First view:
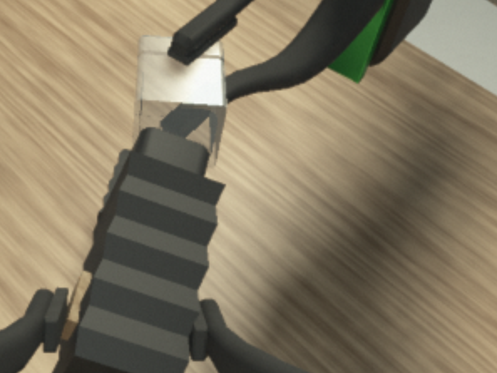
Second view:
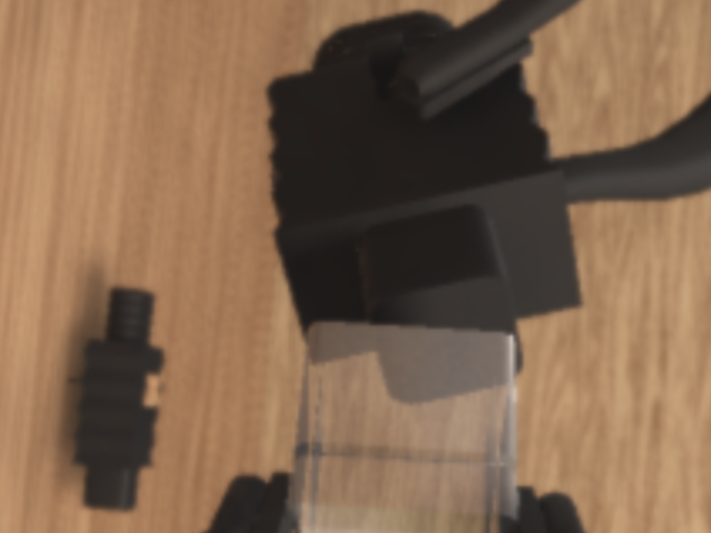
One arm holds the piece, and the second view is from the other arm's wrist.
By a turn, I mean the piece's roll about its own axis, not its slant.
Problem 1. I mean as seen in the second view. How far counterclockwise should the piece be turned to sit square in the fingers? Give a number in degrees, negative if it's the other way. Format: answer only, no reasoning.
-12.7
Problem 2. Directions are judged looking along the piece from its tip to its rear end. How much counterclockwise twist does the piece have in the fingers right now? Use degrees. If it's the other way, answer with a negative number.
+12.7
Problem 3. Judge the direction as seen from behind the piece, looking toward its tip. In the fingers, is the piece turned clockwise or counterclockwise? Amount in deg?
Clockwise, 12.7°
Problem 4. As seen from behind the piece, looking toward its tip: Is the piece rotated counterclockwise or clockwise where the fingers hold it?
Clockwise
